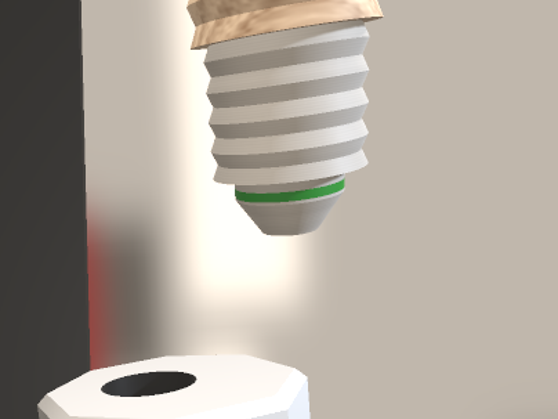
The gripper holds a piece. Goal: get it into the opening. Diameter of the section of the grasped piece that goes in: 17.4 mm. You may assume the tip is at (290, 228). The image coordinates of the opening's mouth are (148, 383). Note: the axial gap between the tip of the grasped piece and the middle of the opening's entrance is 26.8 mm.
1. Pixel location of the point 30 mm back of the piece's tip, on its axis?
(282, 32)
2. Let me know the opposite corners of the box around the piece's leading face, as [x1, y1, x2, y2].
[262, 222, 318, 236]
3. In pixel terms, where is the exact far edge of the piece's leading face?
(286, 222)
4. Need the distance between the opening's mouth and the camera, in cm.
12.1 cm
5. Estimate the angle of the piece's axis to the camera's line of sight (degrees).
76°
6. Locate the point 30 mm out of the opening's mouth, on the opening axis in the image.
(130, 229)
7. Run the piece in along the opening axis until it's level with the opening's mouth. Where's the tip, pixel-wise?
(300, 382)
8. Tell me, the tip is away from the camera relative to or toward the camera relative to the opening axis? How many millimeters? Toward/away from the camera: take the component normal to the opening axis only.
Toward, 8 mm
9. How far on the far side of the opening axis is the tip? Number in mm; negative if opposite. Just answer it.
-8
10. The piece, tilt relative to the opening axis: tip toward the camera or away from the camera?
Away
